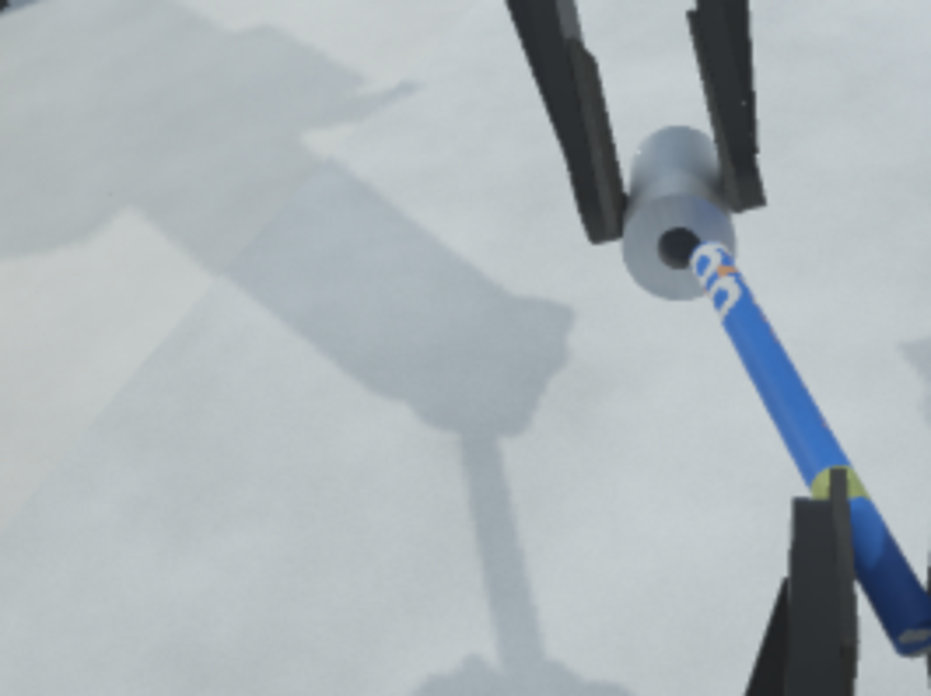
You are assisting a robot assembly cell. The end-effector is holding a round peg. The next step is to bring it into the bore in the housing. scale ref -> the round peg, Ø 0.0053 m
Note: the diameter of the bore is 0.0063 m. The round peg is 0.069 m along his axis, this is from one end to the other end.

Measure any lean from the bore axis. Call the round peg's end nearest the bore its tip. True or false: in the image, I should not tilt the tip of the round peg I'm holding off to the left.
True
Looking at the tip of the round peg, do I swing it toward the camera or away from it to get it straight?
Away
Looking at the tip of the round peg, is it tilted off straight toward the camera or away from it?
Toward
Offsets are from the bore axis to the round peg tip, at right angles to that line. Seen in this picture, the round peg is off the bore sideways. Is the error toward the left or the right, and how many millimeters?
Toward the right, 3.9 mm
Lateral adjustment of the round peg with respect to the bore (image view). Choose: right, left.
Left
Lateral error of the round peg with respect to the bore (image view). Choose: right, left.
Right
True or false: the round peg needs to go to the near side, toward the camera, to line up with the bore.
False
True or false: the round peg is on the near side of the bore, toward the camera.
True
